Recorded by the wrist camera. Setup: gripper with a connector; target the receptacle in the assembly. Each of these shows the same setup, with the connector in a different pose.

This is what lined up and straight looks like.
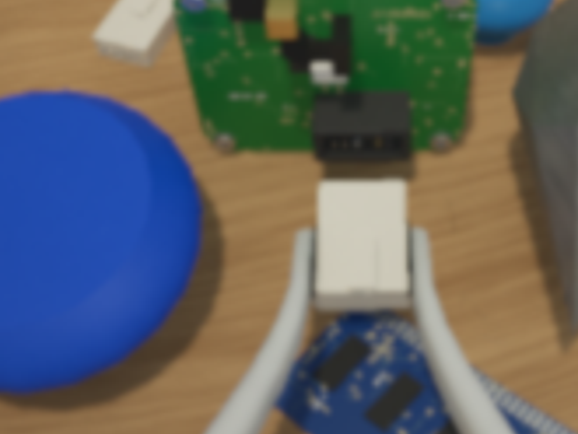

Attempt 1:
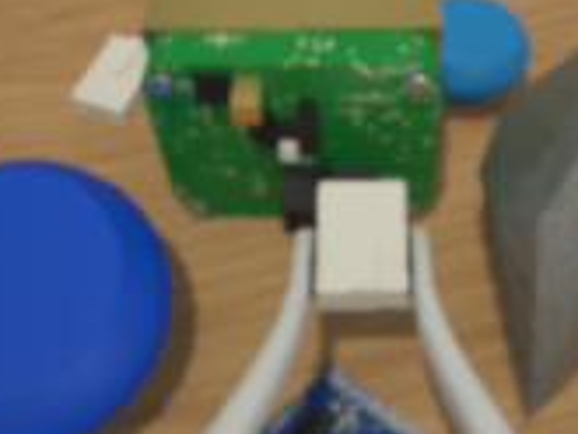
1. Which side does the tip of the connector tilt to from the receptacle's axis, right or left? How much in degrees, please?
0°
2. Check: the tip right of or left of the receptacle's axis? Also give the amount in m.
Right, 0.0071 m
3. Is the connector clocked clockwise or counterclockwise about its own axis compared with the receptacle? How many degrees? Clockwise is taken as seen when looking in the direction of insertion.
0°
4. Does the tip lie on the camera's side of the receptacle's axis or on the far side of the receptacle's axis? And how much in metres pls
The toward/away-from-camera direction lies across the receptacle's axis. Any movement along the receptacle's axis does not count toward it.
Camera's side, 0.0136 m
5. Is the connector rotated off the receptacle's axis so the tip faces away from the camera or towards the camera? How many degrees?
0°
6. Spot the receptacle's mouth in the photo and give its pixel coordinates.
(329, 222)
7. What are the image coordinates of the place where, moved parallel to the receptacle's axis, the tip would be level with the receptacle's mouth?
(362, 189)

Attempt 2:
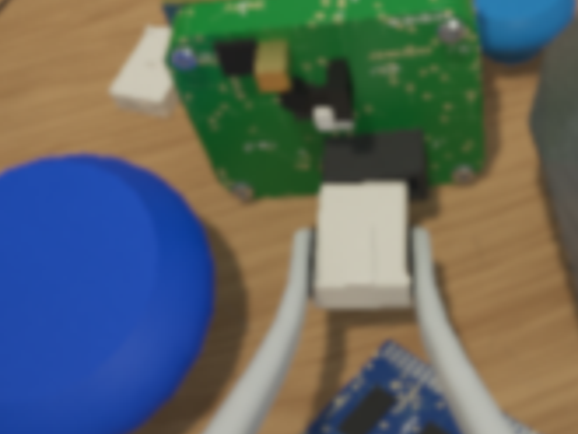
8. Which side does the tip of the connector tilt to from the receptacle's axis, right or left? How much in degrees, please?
Right, 2°
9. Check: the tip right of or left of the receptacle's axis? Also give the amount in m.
Left, 0.0026 m
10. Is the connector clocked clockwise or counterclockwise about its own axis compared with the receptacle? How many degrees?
Clockwise, 3°
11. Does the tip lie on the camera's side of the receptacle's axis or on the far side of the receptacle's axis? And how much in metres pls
Far side, 0.0004 m
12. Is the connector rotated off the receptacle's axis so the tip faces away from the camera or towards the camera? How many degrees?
Away, 6°
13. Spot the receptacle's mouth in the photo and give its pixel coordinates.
(376, 190)
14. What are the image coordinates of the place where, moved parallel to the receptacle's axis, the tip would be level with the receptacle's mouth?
(364, 192)

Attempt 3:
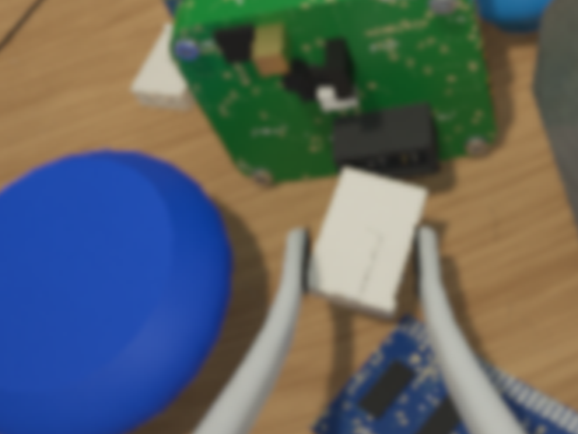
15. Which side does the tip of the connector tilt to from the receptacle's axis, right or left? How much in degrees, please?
Right, 18°
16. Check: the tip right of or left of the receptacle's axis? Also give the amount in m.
Left, 0.0004 m
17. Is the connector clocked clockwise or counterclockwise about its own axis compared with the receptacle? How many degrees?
Clockwise, 13°
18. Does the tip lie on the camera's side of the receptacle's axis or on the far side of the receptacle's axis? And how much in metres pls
Camera's side, 0.0019 m
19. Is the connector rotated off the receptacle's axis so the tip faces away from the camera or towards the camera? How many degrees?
Towards, 12°
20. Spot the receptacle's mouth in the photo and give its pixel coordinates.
(387, 167)
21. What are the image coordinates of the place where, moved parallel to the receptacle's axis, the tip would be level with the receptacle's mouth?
(385, 162)

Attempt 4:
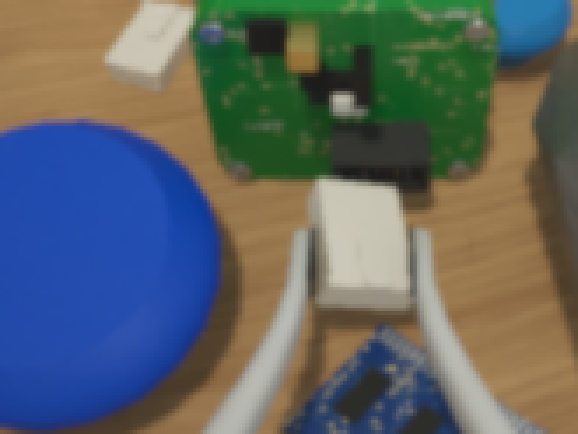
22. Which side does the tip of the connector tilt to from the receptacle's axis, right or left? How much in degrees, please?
Left, 8°
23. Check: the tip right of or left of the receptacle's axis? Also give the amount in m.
Left, 0.0066 m
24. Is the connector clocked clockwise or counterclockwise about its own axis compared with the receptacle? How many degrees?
Clockwise, 22°
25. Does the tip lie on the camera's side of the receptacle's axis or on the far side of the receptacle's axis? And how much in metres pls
Camera's side, 0.0028 m
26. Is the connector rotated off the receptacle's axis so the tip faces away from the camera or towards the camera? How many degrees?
Away, 2°
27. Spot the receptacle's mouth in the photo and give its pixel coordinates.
(381, 178)
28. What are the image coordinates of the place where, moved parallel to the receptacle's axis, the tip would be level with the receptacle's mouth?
(351, 171)
